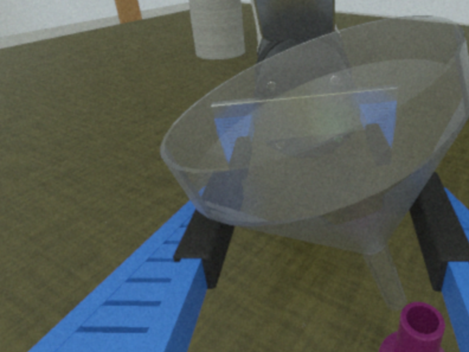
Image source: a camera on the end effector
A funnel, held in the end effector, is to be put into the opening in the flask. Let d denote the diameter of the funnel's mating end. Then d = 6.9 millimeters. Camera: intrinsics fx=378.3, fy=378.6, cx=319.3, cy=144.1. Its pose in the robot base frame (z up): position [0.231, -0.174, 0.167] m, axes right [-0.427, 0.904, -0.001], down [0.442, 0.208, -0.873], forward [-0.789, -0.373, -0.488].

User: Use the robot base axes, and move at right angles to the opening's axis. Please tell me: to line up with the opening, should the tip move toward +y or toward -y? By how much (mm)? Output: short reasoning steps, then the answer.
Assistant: Move to the right ≈ 7.5 mm, along [-0.10, 1.00, 0.00]
Move away from the viewer ≈ 0.6 mm, along [-1.00, -0.10, 0.00]
y: 7.5 × 1.0 + 0.6 × -0.1 = 7.4 mm
Answer: +y, 7.4 mm

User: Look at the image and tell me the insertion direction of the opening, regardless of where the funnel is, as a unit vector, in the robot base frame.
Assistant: [0.00, 0.00, -1.00]

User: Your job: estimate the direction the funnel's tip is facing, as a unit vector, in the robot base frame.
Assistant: [-0.14, 0.32, -0.94]

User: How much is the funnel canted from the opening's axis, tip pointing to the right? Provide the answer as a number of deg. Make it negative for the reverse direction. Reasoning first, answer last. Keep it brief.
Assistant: Tip at (396, 301)
50 mm back along its center line: (334, 152)
If it were straight, that would be at (420, 140)
The difference has a component of 79.7 px to the left
At about 4.75 px/mm, that's 79.7 / 4.75 = 16.8 mm
Its rear end leans asin(16.8 / 50) = 20° that way, so its tip points to the right
Answer: 20

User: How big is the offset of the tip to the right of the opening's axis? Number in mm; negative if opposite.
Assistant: -7.5

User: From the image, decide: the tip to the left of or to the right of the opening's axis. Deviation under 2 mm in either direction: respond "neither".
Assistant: Left

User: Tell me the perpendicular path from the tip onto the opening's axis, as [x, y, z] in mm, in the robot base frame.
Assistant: [-1.3, 7.4, 0.0]

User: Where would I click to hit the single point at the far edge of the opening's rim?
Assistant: (424, 306)

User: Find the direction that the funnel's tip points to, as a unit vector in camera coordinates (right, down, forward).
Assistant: [0.35, 0.82, 0.45]

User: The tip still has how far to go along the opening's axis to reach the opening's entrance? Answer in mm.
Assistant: 4.7 mm

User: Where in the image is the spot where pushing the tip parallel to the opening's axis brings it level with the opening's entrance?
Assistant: (394, 313)

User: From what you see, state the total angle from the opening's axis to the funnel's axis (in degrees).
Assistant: 21°
